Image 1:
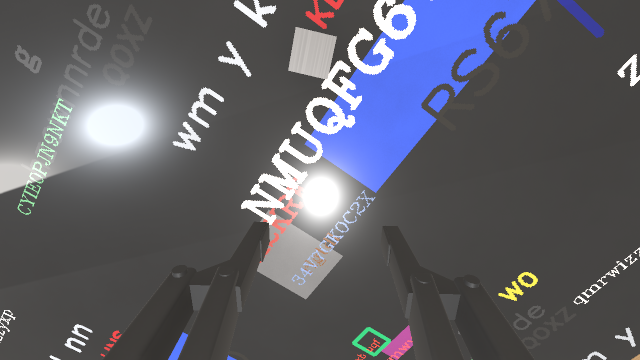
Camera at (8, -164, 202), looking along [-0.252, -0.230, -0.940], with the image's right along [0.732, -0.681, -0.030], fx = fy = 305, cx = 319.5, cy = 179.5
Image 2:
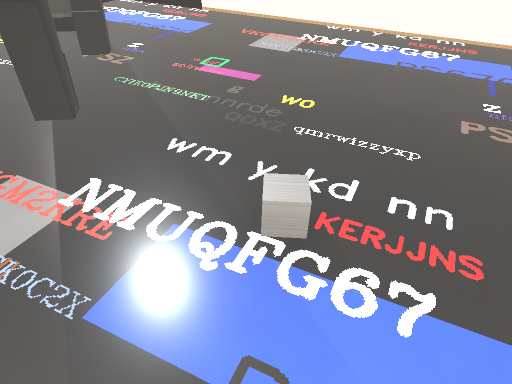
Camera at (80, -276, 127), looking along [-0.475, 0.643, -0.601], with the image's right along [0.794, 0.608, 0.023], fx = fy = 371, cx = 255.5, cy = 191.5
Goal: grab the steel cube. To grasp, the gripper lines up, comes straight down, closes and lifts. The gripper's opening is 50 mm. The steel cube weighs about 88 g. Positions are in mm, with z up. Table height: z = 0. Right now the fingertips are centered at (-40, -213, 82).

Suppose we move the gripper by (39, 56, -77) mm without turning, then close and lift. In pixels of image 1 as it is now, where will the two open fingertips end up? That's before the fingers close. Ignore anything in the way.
(272, 71) and (353, 73)

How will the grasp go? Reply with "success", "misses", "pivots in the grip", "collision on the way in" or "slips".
success
